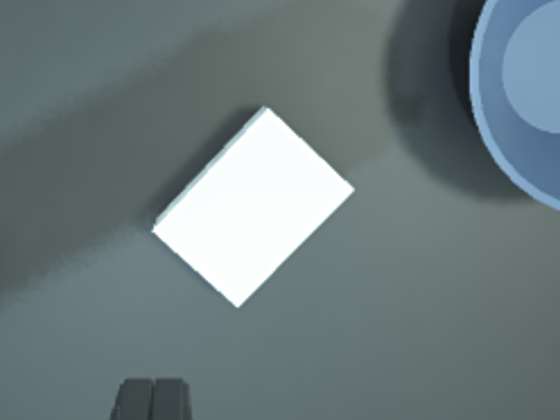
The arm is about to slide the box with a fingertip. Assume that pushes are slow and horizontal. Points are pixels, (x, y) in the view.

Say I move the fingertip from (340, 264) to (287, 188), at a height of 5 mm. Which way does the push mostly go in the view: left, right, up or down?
up

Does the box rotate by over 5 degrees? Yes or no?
Yes
